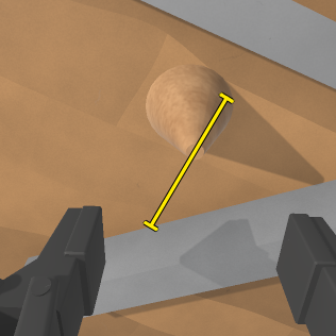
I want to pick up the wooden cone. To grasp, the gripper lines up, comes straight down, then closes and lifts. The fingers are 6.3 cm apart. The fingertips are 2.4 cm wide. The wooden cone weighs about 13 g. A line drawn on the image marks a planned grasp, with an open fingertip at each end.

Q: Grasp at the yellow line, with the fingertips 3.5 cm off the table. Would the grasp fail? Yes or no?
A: No
